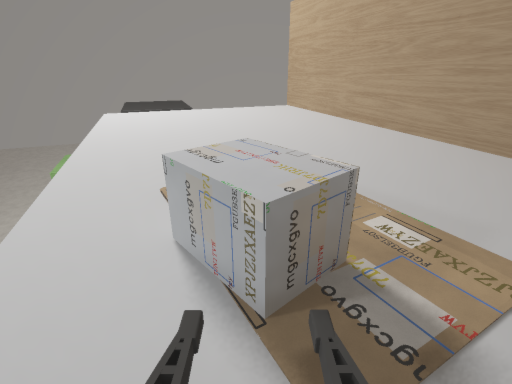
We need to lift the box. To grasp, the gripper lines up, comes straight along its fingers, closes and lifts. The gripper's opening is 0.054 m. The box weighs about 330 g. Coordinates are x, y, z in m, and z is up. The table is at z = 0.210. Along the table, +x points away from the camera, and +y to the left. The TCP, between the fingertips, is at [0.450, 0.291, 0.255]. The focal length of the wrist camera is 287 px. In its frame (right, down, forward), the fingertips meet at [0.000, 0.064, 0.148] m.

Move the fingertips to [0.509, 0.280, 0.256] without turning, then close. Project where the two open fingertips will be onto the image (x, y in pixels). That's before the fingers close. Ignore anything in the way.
[233, 248] and [310, 248]

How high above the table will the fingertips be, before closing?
0.046 m

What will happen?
It slips out as the fingers close.

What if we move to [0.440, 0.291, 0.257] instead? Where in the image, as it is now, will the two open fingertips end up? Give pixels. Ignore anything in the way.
[200, 328] and [312, 328]

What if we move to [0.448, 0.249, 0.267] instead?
[286, 300] and [396, 299]

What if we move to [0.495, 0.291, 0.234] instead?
[216, 288] and [295, 287]

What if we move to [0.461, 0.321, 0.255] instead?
[152, 300] and [250, 299]
